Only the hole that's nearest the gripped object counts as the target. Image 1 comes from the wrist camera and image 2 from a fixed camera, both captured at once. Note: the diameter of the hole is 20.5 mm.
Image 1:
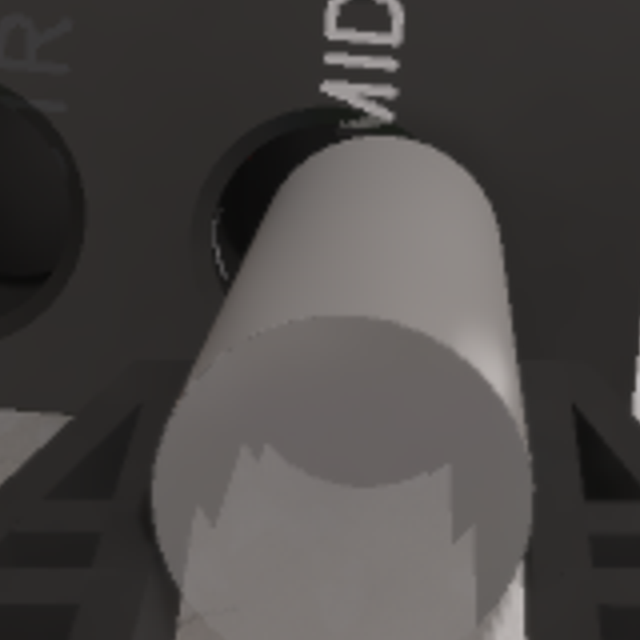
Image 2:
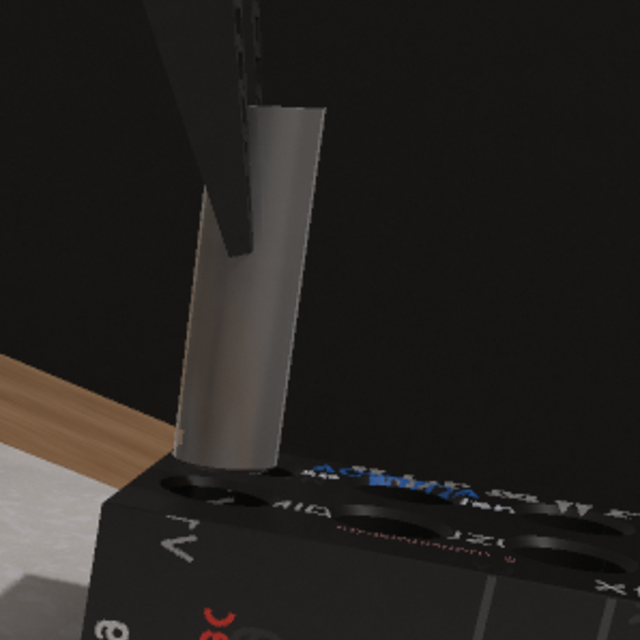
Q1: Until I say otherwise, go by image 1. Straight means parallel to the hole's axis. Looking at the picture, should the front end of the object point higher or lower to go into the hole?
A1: lower

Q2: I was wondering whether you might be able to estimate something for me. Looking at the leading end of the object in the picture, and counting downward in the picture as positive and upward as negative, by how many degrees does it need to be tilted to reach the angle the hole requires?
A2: +2.8°

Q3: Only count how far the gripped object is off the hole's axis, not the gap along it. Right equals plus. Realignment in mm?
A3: -5 mm

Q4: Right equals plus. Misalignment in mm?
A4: 5 mm

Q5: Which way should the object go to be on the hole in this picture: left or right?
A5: left
